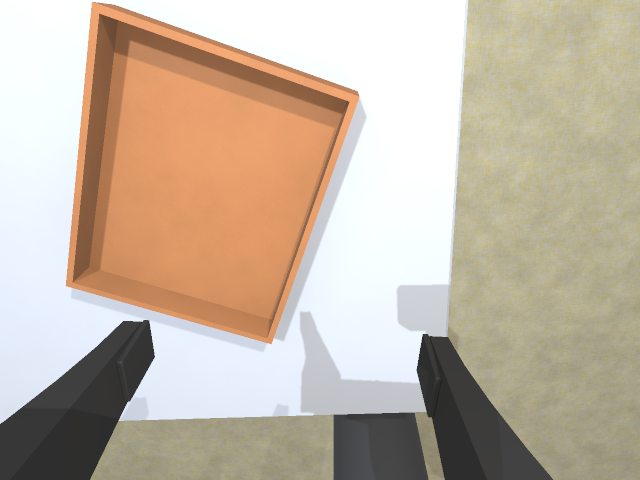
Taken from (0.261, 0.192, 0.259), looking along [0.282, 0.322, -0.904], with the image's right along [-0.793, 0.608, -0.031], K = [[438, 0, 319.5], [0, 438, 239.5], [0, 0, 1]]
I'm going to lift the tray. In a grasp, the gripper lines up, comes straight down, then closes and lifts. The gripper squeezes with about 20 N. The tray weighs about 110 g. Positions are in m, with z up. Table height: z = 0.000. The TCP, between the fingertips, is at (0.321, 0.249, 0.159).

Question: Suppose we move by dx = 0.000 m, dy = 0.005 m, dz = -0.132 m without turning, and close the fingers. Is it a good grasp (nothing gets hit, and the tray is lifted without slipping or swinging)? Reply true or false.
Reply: false
